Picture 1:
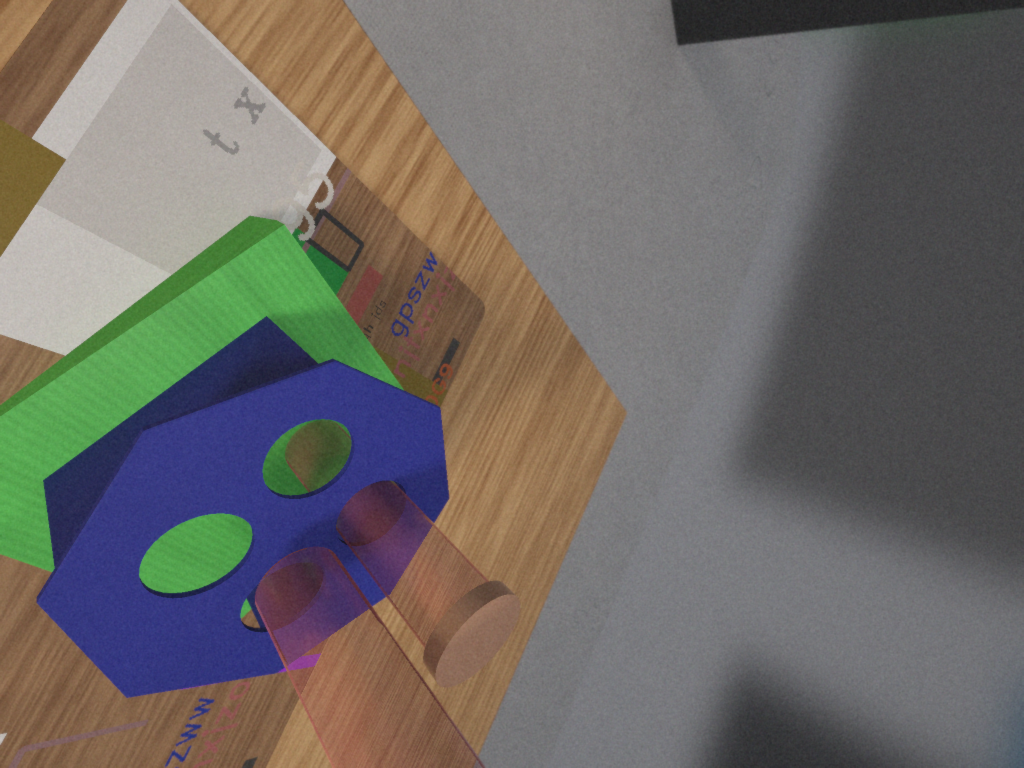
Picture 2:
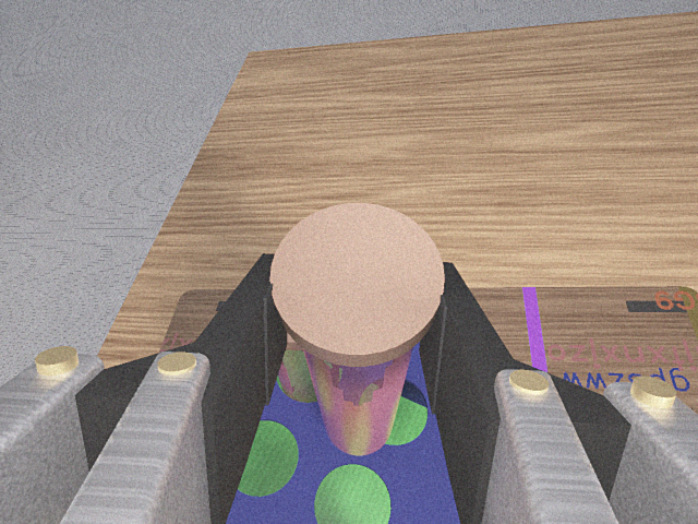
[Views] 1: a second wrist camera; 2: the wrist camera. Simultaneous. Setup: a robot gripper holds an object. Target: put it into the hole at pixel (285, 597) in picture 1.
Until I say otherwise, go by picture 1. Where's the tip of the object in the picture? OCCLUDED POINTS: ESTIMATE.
(298, 580)
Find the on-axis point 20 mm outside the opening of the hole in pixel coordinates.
(307, 637)
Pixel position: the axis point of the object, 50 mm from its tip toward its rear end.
(365, 695)
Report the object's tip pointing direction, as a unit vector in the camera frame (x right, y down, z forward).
[-0.66, -0.37, 0.65]
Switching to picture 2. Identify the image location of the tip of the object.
(358, 420)
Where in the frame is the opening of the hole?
(393, 409)
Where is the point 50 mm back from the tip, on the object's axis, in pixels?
(358, 383)
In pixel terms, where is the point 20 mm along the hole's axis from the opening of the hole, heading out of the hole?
(397, 394)
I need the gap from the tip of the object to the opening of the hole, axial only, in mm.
9.9 mm
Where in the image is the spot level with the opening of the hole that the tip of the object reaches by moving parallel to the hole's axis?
(358, 426)
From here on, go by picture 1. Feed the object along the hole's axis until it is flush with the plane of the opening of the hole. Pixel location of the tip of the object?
(287, 561)
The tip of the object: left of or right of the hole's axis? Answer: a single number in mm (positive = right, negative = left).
5.8
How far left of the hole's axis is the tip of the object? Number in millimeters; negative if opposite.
-5.8
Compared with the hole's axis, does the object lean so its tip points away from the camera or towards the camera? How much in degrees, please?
away, 3°
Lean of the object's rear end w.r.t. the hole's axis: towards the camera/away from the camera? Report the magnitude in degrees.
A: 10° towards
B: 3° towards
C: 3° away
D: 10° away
B
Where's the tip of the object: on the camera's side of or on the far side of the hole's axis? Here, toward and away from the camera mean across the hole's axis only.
camera's side
